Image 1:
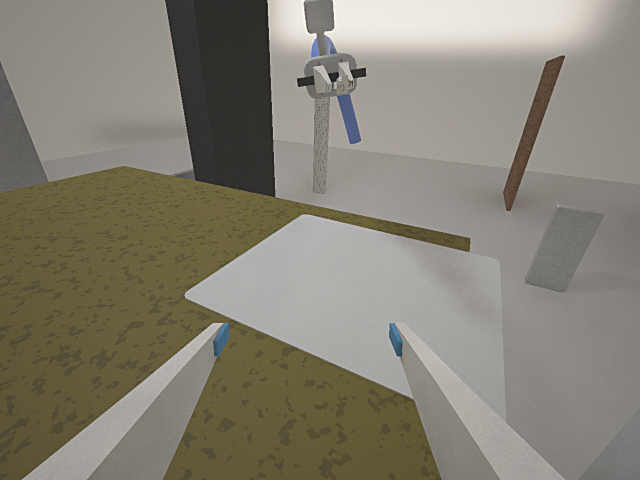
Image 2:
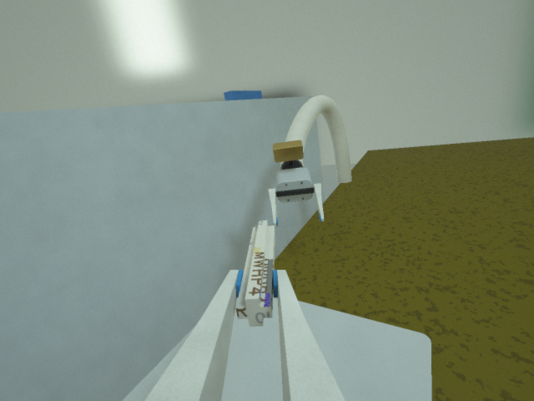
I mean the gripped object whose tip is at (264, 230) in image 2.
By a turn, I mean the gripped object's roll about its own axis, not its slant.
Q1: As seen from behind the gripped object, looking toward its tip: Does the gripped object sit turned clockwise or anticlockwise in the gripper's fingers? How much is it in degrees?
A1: anticlockwise, 6°
